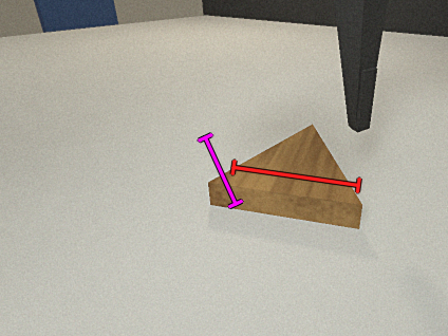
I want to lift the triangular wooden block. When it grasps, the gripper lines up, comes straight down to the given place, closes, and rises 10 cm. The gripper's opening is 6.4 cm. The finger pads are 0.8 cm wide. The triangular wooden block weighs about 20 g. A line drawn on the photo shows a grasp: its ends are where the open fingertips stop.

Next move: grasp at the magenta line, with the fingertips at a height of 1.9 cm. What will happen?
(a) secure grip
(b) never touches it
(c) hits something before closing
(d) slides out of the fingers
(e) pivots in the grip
b
